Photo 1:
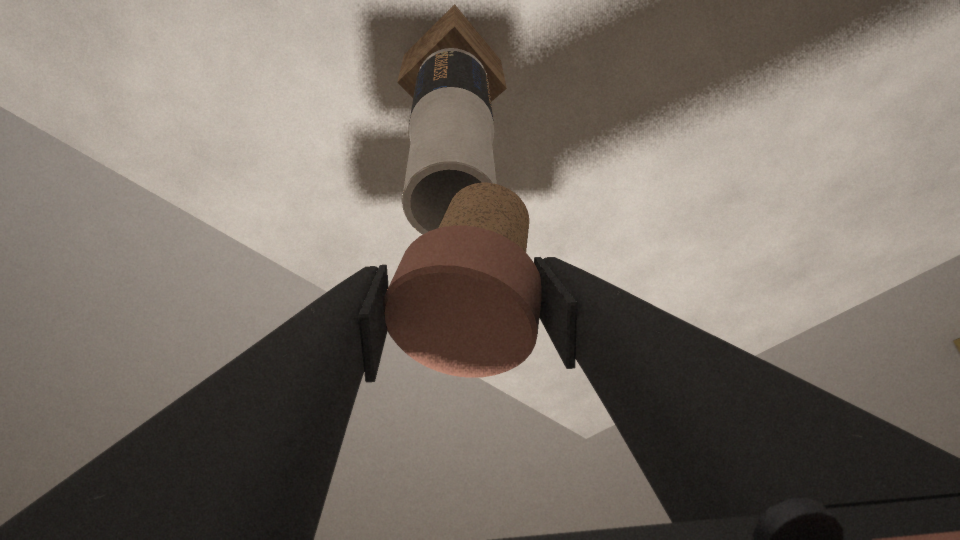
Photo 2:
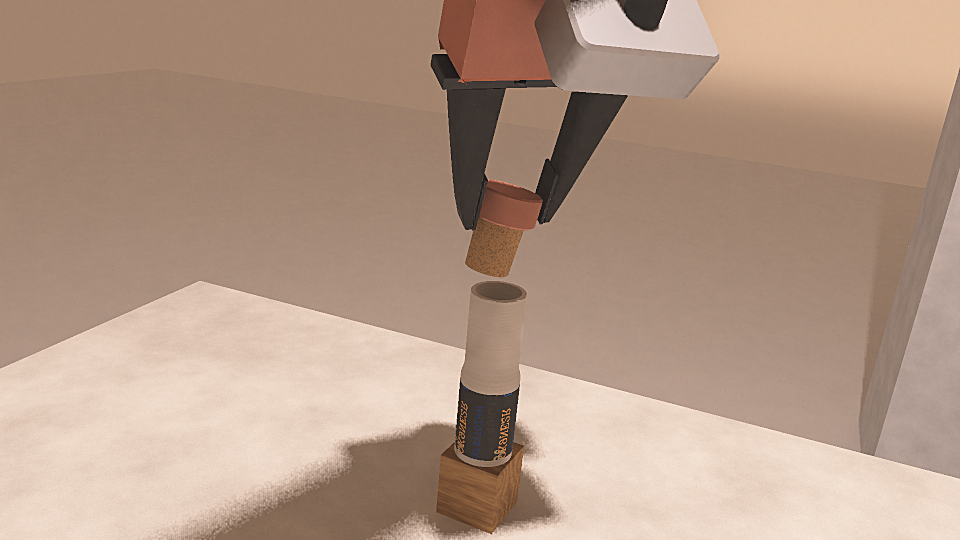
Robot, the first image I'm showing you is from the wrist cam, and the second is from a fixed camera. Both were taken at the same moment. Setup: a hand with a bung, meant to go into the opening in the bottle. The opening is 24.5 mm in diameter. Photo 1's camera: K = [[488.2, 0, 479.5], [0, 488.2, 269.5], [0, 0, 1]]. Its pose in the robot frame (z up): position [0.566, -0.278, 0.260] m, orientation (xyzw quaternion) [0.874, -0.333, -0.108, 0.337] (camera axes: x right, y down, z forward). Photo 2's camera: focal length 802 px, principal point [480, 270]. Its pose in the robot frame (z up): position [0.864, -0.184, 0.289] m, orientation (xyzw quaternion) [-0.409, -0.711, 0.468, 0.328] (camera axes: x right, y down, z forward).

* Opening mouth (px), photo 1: [450, 205]
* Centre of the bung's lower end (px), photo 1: [488, 218]
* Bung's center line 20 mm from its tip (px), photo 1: [475, 264]
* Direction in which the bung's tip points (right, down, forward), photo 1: [0.17, -0.64, 0.75]
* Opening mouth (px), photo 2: [498, 290]
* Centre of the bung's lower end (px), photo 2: [486, 268]
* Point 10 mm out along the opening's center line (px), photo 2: [500, 273]
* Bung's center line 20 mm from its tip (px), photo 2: [497, 231]
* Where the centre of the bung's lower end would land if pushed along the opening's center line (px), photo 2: [484, 296]
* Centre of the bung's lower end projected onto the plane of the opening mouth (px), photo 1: [485, 189]
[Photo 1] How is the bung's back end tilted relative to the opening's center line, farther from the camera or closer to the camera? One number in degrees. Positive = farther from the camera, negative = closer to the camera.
-1
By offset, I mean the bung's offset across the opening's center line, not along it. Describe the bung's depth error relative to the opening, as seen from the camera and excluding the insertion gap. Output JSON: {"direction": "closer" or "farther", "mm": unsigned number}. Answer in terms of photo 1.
{"direction": "closer", "mm": 5.4}
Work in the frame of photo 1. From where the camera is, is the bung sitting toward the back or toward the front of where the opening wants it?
front
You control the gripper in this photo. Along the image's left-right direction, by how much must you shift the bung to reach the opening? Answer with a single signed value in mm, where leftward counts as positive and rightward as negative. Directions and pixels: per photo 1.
+10.8 mm
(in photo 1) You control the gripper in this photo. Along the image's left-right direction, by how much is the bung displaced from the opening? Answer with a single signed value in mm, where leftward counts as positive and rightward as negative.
-10.8 mm
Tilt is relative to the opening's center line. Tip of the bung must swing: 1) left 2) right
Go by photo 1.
1
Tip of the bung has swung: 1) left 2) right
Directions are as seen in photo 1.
2
